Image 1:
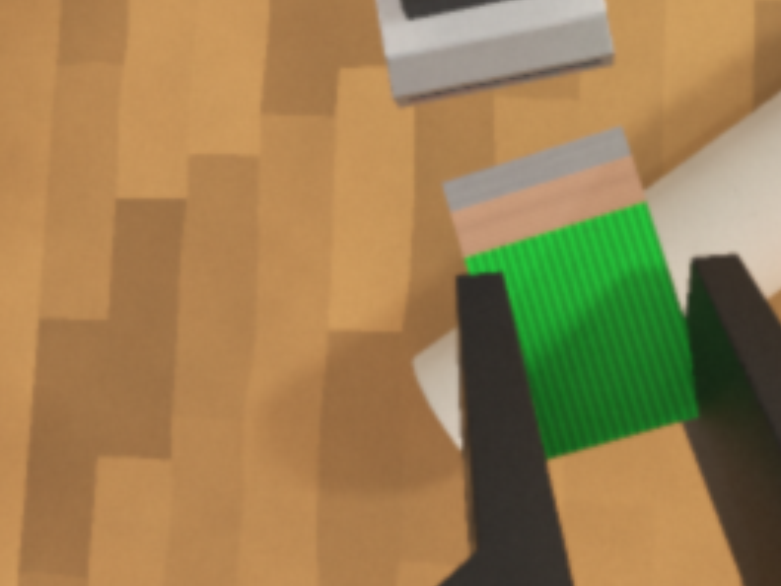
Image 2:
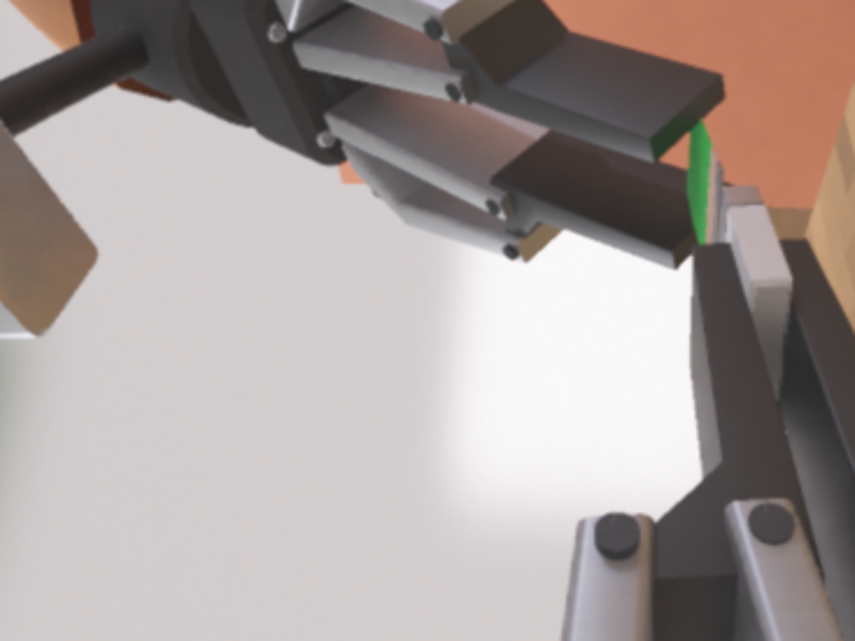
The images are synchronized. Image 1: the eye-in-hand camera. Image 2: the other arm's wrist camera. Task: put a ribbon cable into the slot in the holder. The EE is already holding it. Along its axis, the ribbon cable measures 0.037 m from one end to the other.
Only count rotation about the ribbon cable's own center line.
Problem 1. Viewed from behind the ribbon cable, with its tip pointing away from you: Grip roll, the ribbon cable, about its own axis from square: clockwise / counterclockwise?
Counterclockwise

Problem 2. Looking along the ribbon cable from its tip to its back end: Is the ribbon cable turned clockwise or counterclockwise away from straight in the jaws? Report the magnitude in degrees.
Clockwise, 12 degrees

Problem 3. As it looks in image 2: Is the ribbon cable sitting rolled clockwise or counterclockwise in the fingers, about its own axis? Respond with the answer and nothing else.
Clockwise
